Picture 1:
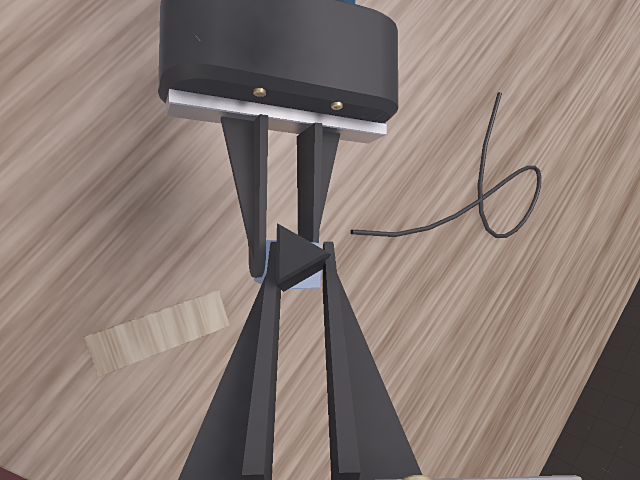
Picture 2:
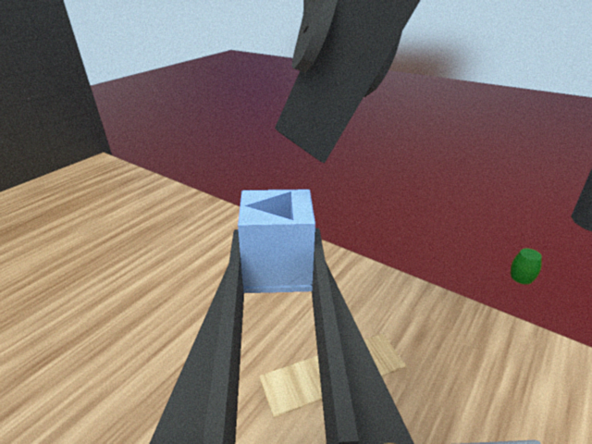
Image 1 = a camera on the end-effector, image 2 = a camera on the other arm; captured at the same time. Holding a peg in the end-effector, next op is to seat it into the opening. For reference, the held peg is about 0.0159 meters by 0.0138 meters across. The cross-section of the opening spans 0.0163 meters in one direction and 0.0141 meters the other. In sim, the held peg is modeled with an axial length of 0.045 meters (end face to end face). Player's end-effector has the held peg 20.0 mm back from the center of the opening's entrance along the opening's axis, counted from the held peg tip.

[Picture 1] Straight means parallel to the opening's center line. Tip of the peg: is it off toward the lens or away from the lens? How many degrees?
Away from the lens, 24°
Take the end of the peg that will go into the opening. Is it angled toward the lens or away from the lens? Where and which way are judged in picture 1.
Away from the lens
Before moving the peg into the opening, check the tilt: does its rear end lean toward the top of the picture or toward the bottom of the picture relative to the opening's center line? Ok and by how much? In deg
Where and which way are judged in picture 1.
5° up
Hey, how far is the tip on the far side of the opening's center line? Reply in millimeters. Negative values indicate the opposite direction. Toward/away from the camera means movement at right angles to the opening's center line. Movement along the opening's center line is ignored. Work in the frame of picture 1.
-8.1
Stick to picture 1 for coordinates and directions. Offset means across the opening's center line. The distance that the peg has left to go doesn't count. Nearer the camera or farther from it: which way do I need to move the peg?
Farther from it.
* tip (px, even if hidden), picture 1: x=296, y=269
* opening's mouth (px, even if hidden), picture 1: x=297, y=266
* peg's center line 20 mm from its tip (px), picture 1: x=296, y=263
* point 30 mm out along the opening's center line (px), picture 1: x=329, y=275
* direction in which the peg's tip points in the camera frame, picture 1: [-0.04, 0.16, 0.99]
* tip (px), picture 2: x=305, y=142
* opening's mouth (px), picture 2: x=276, y=205
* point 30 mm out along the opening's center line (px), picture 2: x=274, y=103
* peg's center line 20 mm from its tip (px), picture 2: x=340, y=74
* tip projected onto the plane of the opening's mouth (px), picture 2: x=304, y=206
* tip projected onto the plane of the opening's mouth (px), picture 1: x=278, y=264
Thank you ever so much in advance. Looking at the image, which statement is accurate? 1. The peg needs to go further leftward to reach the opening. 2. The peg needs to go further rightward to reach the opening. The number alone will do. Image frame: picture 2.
1
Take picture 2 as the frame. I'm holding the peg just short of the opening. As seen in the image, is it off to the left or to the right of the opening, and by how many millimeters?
To the right, 8.2 mm
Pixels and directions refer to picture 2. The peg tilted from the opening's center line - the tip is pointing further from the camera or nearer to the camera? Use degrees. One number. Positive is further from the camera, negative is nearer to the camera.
11
